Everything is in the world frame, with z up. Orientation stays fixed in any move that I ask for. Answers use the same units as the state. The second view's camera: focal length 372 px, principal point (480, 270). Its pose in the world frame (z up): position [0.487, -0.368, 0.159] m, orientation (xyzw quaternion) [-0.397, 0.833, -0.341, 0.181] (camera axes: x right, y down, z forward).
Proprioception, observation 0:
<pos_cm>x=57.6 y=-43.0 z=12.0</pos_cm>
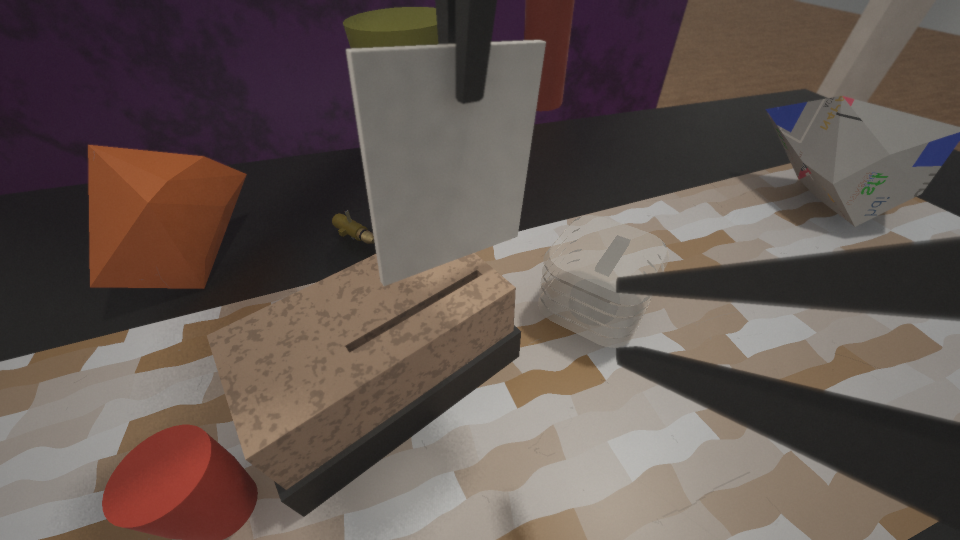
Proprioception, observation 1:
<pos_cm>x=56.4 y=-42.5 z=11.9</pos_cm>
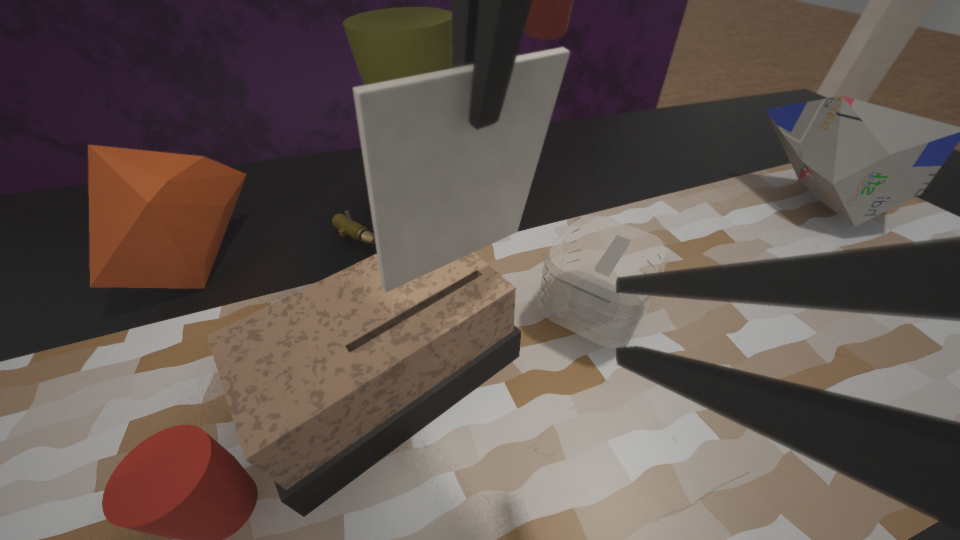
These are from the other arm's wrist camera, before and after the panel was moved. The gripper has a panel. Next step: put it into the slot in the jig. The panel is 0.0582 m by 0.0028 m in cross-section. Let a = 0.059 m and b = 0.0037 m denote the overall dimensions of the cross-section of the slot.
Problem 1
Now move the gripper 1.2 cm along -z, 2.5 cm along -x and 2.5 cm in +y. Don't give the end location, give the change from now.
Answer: x=-2.5 y=2.5 z=-1.2
